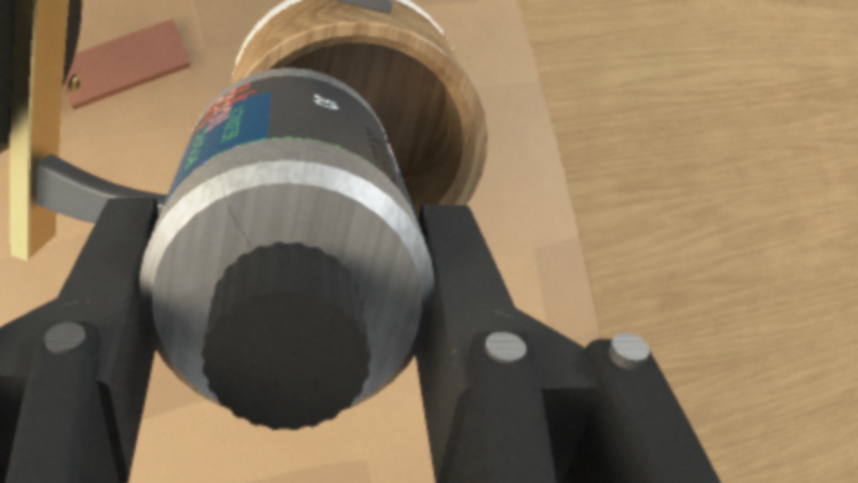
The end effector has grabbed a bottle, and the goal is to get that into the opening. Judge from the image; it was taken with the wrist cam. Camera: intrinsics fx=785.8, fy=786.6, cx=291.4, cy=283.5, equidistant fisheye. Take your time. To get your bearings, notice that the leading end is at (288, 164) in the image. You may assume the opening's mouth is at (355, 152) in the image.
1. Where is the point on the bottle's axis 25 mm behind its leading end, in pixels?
(288, 217)
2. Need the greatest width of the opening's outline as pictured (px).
221
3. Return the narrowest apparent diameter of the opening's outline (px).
199
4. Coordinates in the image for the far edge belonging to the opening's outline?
(358, 246)
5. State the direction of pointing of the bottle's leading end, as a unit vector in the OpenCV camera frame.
[0.00, -0.47, 0.88]
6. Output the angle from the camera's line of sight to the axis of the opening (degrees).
26
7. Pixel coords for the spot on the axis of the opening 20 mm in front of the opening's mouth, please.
(362, 203)
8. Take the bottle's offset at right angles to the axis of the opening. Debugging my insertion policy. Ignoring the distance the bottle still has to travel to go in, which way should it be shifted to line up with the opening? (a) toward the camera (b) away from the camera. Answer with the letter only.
a
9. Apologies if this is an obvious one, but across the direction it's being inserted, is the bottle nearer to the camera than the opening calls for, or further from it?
further
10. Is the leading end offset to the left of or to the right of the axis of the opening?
Left
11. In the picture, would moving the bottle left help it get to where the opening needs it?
No
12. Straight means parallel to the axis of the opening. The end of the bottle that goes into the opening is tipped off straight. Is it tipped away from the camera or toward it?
away
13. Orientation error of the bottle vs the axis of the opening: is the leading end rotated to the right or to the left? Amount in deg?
1 degree left
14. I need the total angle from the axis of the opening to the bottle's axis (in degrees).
7
